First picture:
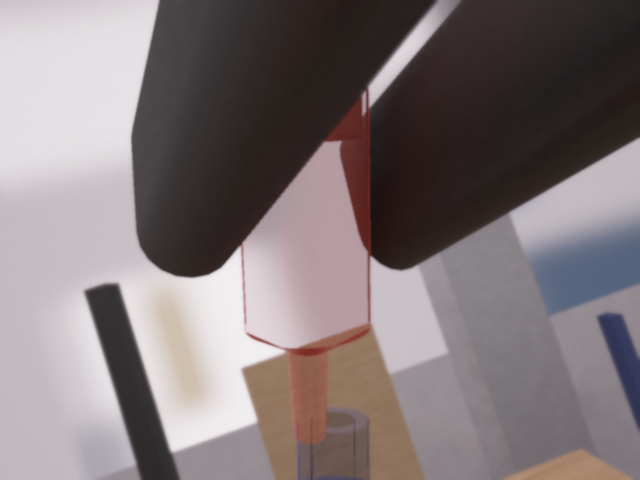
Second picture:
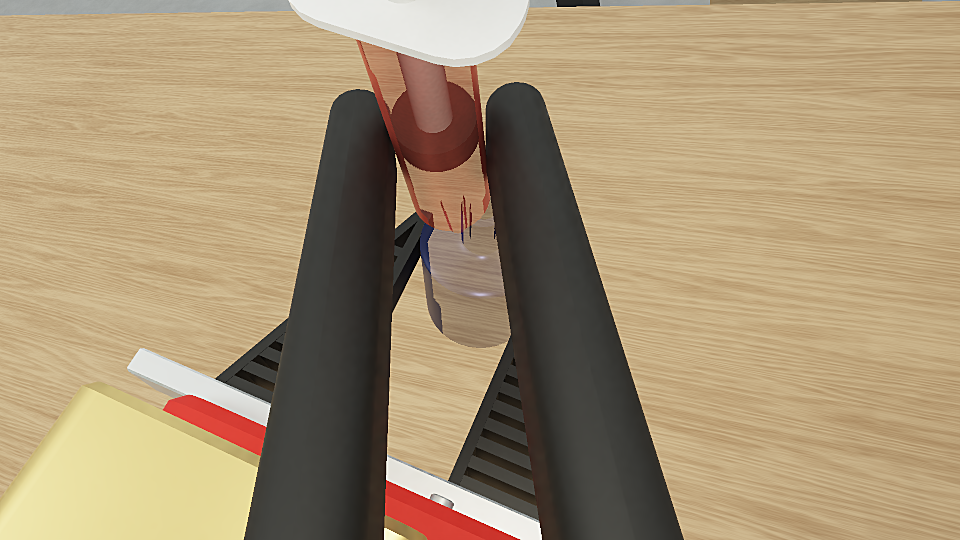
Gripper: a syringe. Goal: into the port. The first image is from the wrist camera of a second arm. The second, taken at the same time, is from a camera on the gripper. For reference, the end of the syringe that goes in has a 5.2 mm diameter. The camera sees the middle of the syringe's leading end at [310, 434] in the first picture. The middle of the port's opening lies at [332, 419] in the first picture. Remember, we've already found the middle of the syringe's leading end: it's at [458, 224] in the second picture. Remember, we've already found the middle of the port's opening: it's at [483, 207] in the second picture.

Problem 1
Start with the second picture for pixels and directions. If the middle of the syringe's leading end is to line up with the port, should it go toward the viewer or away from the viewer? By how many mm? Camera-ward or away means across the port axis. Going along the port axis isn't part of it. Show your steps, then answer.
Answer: The second picture: tip at [458, 224], port at [483, 207]
The first picture: tip at [310, 434], port at [332, 419]
Let g be the gap along the axis, d the offset away from the second picture's camera, and s the offset to the right in the second picture
s ≈ -5.8 mm
In the second picture it looks -4.1 mm out along the axis: 0.54 g + 0.84 d + 0.03 s = -4.1
In the first picture it looks -2.0 mm out along the axis: 0.94 g + 0.31 d + 0.15 s = -2.0
Solving: g = 0.4 mm, d = -5.0 mm
=> Away, 5.0 mm

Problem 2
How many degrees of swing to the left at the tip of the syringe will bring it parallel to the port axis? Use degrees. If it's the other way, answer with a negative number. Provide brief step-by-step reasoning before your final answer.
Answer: Tip at [458, 224]
50 mm back along its center line: [429, 95]
If it were straight, that would be at [454, 62]
The difference has a component of 24.2 px to the left
At about 6.26 px/mm, that's 24.2 / 6.26 = 3.9 mm
Its rear end leans asin(3.9 / 50) = 4° that way, so its tip points to the right
=> 4

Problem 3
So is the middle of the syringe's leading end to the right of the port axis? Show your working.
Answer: Tip at [458, 224], port at [483, 207]
Gap along the axis ≈ 0.5 mm
Pushed straight in, it lands at [458, 225]
Its miss has a component of 25.3 px to the left
Scale that way ≈ 4.39 px/mm
Offset = 25.3 / 4.39 = 5.8 mm
=> No

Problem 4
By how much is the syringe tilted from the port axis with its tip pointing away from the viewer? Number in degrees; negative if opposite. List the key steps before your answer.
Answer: If it were straight, the syringe would be seen about 32° from end-on
It's seen about 25° from end-on
Its rear end leans 32 - 25 = 7° toward the viewer, so its tip points away from the viewer
=> 7
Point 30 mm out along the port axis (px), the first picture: [331, 213]
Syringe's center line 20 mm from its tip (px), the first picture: [306, 285]
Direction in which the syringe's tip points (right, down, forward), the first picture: [0.03, 0.99, 0.13]
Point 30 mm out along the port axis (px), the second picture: [486, 121]
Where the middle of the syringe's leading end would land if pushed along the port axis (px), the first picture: [310, 438]

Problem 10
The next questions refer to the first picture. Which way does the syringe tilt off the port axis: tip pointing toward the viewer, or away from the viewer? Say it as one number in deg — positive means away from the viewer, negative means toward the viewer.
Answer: 9

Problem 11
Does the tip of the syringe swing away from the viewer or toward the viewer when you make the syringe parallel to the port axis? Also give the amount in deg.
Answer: Toward, 9°

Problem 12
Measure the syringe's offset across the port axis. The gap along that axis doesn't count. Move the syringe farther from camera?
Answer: Yes

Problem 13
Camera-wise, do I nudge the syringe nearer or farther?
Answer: farther
